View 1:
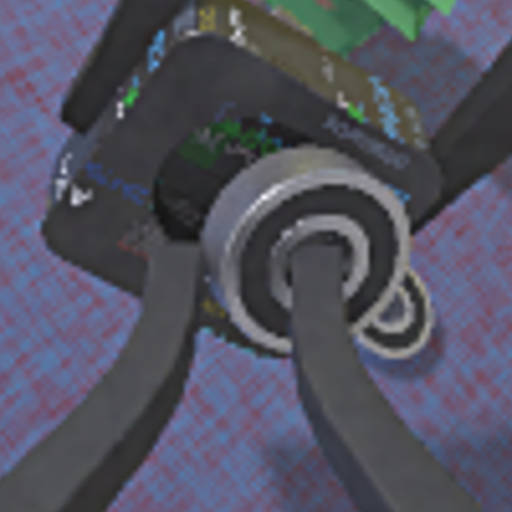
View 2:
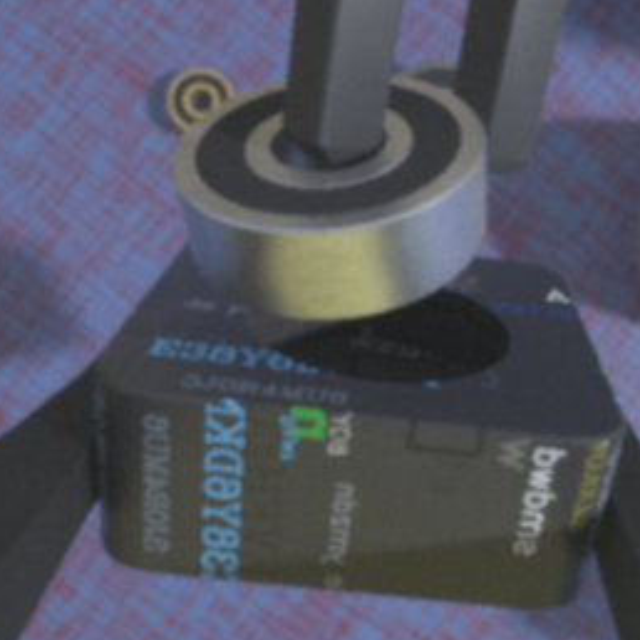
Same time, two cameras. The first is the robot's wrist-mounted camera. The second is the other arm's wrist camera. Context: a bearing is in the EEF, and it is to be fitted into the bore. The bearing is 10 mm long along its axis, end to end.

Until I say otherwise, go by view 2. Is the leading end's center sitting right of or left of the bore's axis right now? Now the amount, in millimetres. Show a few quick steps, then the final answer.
Leading end at [339, 223], bore at [379, 320]
Gap along the axis ≈ 13.1 mm
Pushed straight in, it lands at [329, 331]
Its miss has a component of 48.5 px left
Scale that way ≈ 8.4 px/mm
Offset = 48.5 / 8.4 = 5.8 mm
Final answer: 5.8 mm left
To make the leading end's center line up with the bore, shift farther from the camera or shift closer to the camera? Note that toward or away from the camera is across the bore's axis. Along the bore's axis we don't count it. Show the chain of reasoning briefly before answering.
View 2: leading end at [339, 223], bore at [379, 320]
View 1: leading end at [295, 238], bore at [246, 199]
Let g be the gap along the axis, d the offset away from view 2's camera, and s the offset to the right in view 2
s ≈ -5.8 mm
In view 2 it looks 10.0 mm out along the axis: 0.92 g + 0.4 d + 0.01 s = 10.0
In view 1 it looks 7.5 mm across the axis (right is positive): -0.58 d - 0.81 s = 7.5
Solving: g = 13.0 mm, d = -4.8 mm
Final answer: farther
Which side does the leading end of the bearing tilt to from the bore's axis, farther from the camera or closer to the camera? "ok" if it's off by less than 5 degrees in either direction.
farther
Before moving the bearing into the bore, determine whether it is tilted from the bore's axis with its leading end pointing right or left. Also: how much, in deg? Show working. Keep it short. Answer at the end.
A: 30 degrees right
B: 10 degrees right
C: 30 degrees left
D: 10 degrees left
Leading end at [339, 223]
10 mm back along its center line: [328, 142]
If it were straight, that would be at [348, 132]
The difference has a component of 17.0 px left
At about 9.69 px/mm, that's 17.0 / 9.69 = 1.8 mm
Its rear end leans asin(1.8 / 10) = 10° that way, so its leading end points right
Final answer: B
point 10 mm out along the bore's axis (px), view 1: [248, 233]
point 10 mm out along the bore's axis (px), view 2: [388, 242]
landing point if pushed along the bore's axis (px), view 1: [289, 194]
